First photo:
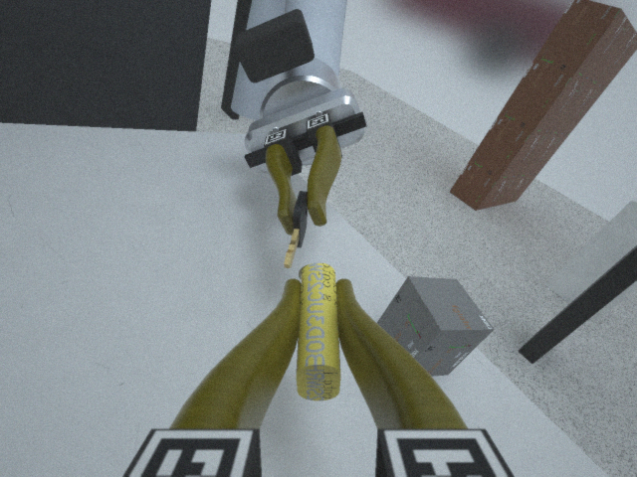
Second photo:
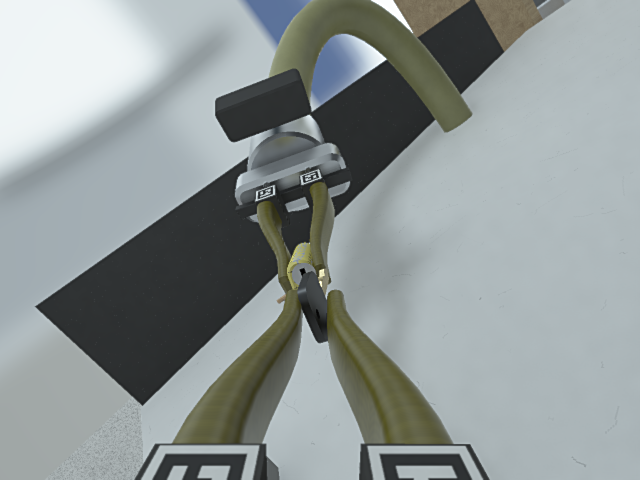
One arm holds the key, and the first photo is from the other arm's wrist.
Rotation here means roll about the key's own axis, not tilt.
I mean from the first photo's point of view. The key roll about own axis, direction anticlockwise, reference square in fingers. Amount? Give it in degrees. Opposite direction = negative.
-22
